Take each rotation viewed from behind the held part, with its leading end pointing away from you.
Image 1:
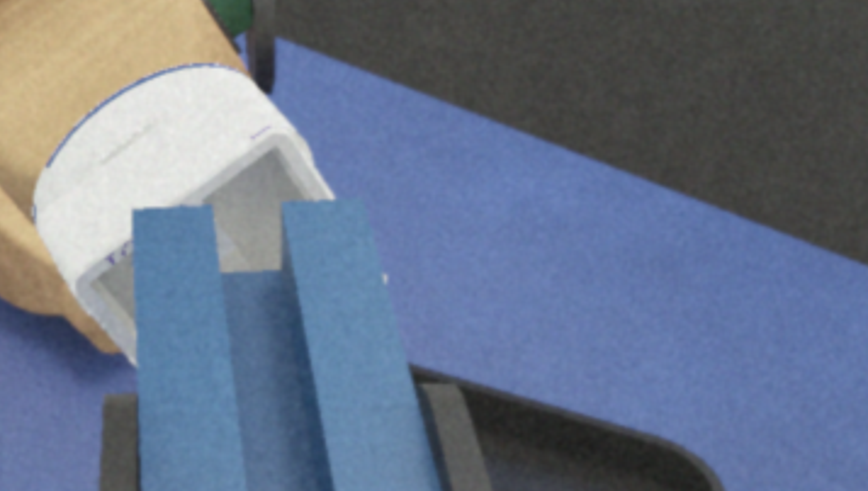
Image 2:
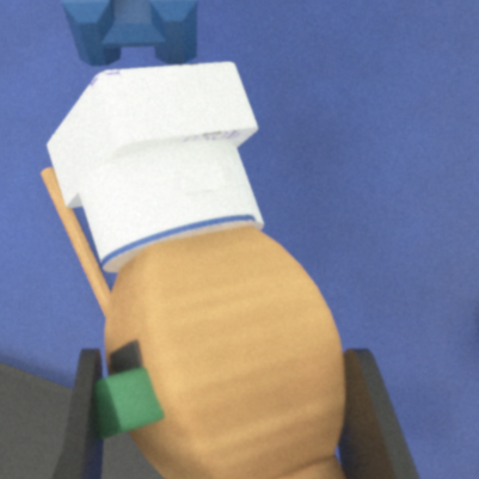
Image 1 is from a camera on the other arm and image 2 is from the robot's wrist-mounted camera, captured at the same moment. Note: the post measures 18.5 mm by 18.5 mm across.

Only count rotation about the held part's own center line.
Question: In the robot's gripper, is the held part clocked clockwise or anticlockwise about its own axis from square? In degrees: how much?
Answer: 28° clockwise
